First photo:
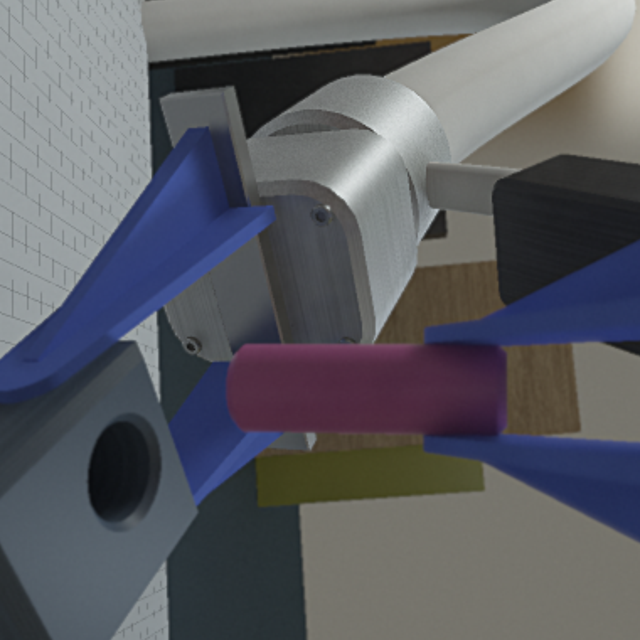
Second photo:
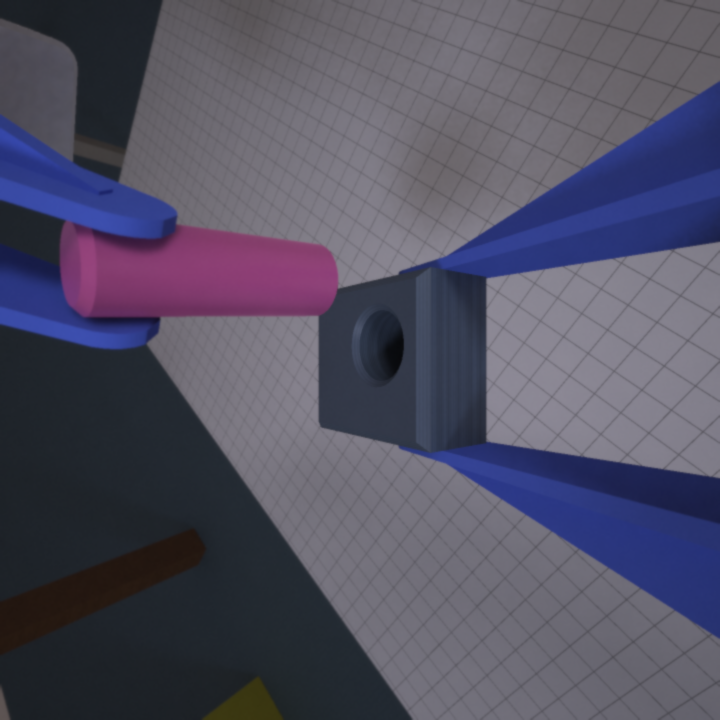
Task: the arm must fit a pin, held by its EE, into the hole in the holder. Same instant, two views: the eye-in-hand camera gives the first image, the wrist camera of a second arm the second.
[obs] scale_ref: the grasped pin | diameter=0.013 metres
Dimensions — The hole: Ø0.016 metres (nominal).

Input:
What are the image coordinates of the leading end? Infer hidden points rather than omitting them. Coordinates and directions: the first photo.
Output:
(238, 387)

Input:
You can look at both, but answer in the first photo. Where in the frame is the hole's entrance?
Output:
(127, 471)

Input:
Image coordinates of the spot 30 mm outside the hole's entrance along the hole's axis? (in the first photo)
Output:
(303, 483)

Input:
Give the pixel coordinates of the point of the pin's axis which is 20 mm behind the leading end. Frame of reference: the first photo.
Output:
(371, 388)

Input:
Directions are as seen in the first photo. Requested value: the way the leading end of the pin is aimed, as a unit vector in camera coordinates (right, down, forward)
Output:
[-0.99, 0.00, 0.17]

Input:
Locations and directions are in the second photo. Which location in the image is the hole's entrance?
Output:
(375, 345)

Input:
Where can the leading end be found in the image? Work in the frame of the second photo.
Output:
(319, 280)

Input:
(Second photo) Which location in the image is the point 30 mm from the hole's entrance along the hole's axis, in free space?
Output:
(247, 342)

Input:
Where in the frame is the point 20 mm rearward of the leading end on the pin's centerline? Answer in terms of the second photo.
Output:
(217, 273)

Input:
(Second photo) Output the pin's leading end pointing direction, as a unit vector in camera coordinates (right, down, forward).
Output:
[0.71, -0.07, 0.70]

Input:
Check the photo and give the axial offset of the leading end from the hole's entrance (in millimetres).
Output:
19.1

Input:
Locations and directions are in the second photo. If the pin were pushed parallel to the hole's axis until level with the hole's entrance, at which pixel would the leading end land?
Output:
(398, 290)

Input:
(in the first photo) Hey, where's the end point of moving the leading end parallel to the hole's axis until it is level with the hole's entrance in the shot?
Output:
(129, 385)

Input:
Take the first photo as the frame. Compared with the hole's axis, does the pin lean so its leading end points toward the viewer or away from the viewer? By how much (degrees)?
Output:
9° toward

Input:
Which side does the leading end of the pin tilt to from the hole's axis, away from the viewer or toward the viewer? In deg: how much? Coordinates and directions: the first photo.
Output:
9° toward

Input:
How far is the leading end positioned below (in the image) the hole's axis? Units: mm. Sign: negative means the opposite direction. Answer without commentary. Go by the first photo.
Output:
-13.5

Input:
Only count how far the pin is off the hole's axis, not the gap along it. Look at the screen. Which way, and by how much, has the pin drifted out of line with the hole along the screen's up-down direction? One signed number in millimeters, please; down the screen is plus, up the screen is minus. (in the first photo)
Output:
-13.5 mm

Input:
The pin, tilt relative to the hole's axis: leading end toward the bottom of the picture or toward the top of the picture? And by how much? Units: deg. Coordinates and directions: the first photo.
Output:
1° down
